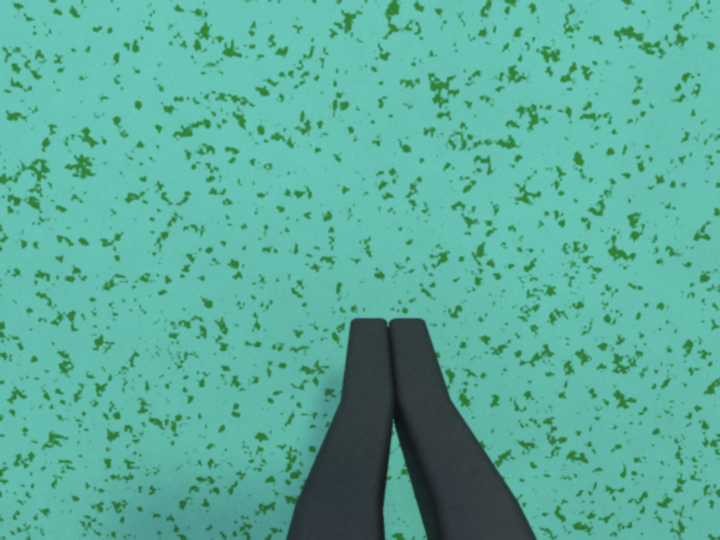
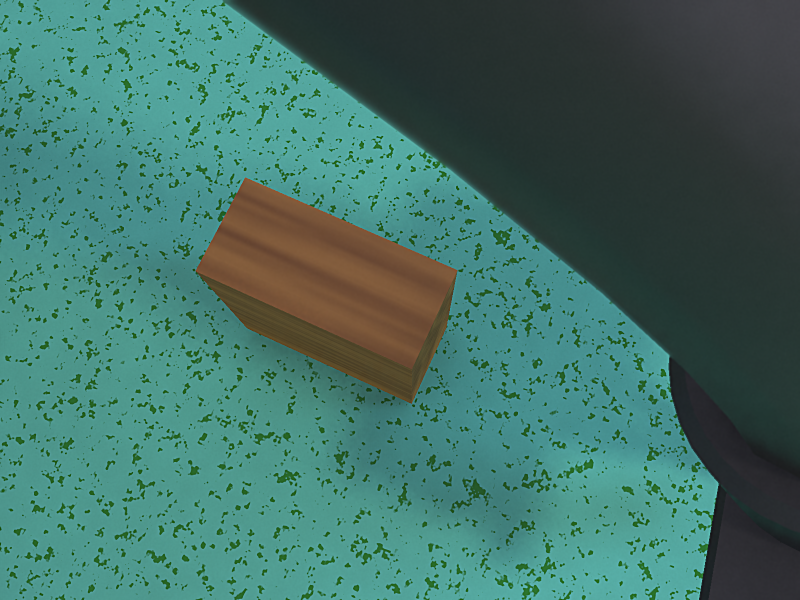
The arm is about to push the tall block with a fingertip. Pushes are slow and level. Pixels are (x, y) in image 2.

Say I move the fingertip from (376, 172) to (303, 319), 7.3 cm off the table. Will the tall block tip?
Yes
